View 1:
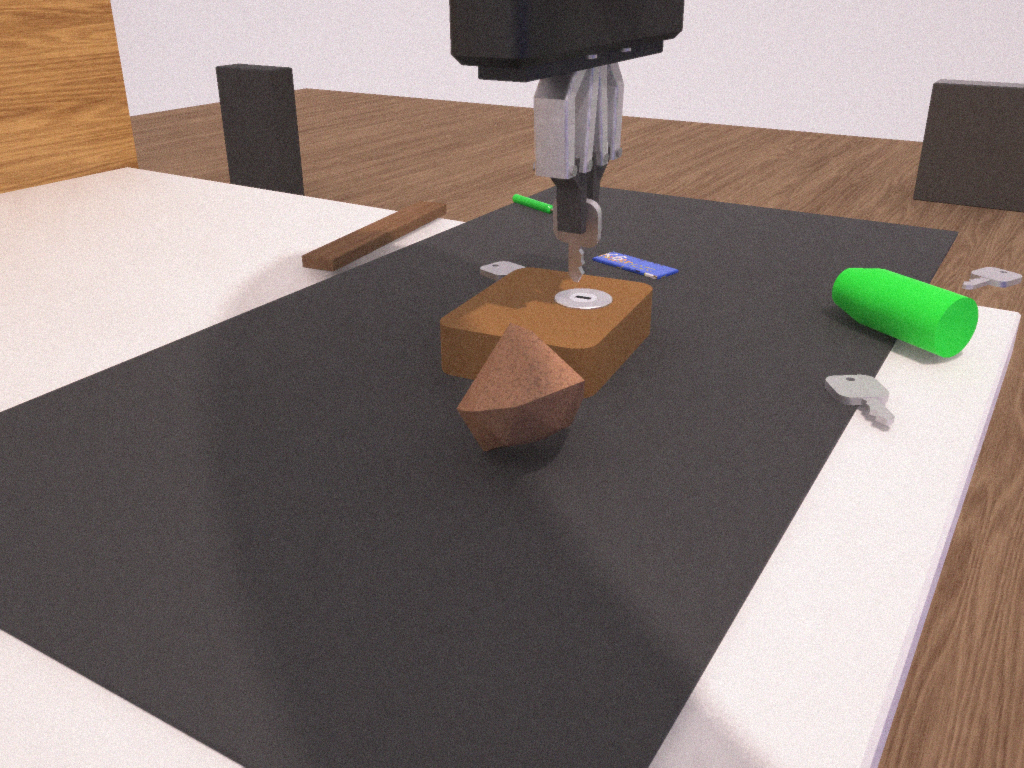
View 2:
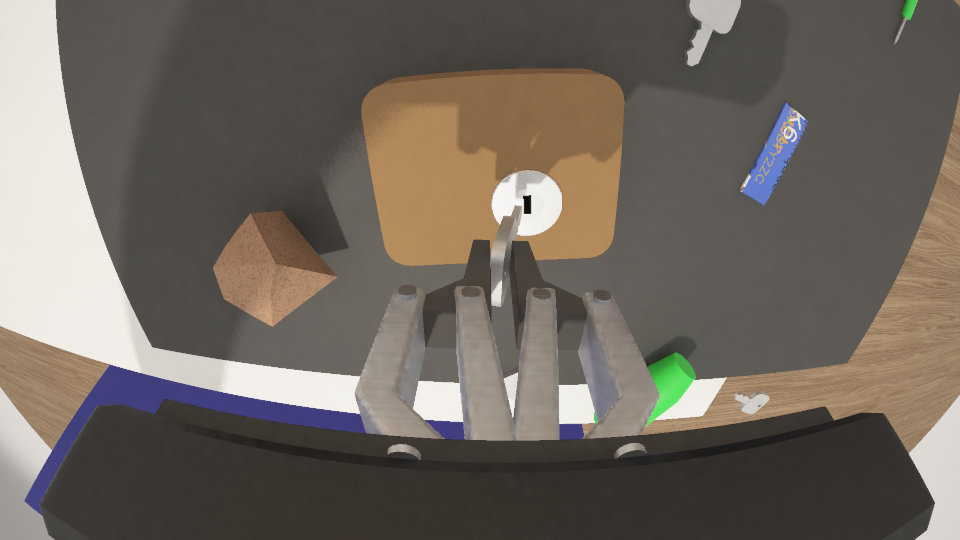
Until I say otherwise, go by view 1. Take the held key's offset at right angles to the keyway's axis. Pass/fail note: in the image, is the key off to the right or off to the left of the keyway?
Off to the left

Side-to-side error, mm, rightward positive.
-3 mm

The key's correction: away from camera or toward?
Away from the camera.

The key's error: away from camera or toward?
Toward the camera.

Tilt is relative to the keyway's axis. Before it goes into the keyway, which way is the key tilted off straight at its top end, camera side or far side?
Camera side

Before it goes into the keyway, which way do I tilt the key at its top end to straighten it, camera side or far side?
Far side

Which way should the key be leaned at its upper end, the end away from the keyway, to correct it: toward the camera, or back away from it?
Back away from it
